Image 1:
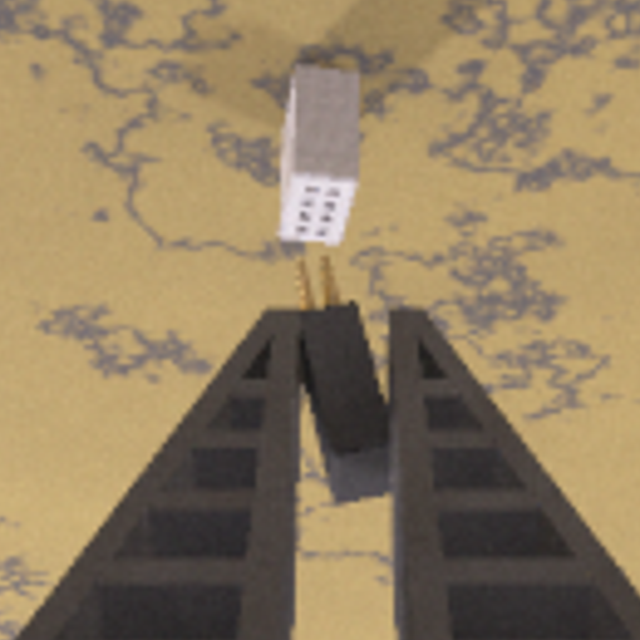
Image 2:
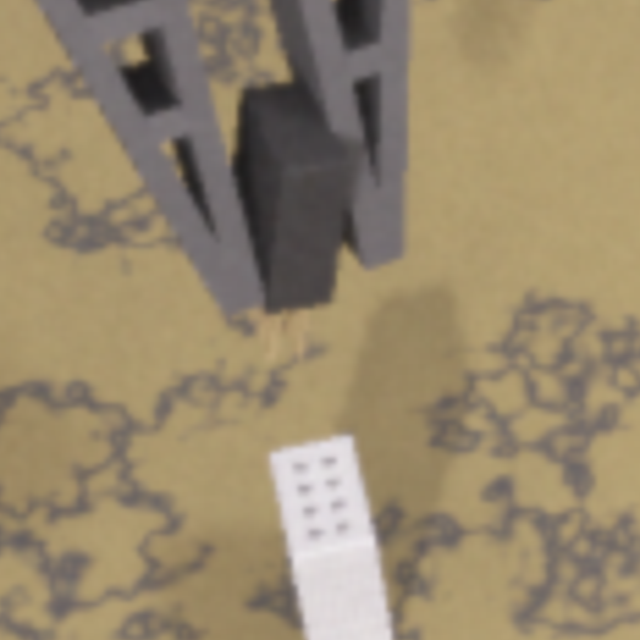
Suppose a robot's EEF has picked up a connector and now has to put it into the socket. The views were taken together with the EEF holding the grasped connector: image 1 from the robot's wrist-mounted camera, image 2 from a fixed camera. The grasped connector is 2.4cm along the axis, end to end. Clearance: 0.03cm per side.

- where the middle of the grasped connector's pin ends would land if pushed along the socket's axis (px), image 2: [291, 432]
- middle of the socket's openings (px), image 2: [321, 494]
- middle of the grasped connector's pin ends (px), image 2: [270, 325]
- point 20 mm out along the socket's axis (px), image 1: [314, 359]
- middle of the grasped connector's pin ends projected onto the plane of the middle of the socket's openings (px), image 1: [315, 168]
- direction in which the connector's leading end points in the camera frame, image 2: [-0.17, 0.75, 0.64]
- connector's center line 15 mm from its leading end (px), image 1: [344, 400]
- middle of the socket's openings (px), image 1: [317, 211]
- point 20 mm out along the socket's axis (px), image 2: [293, 349]
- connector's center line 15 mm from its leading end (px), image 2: [286, 199]
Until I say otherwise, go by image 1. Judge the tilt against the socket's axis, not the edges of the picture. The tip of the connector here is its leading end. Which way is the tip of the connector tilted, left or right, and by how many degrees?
Left, 13 degrees
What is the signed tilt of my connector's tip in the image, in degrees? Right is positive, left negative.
-13°
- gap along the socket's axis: 15 mm
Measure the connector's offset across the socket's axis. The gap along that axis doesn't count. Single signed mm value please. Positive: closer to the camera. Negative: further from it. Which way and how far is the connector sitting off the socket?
8
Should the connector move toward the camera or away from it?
away
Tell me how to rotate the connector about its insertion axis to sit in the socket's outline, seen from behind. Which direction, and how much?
Clockwise, 10 degrees
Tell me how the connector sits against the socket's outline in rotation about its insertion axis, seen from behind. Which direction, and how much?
Counterclockwise, 10 degrees
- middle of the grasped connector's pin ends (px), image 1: [313, 280]
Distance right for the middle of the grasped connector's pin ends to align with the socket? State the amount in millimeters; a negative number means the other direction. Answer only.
0
